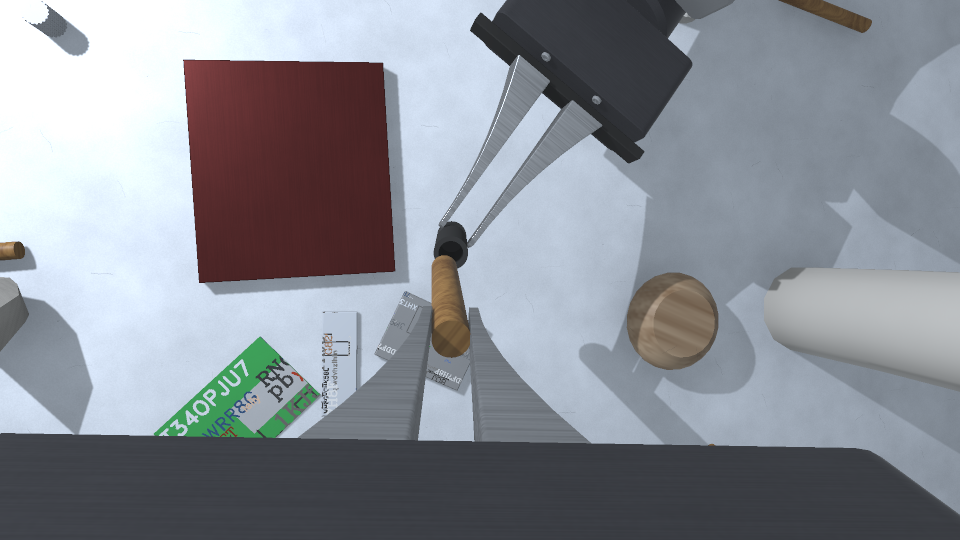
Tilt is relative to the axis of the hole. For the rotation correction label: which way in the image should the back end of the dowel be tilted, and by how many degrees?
Left, 3°

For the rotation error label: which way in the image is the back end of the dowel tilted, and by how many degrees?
Right, 3°

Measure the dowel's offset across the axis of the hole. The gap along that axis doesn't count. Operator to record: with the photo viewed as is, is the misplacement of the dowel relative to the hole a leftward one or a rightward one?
Leftward

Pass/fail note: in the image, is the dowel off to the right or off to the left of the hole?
Off to the left

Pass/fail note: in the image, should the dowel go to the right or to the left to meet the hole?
To the right

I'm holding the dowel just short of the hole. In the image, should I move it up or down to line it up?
up

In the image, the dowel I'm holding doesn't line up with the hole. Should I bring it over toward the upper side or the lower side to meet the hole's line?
upper
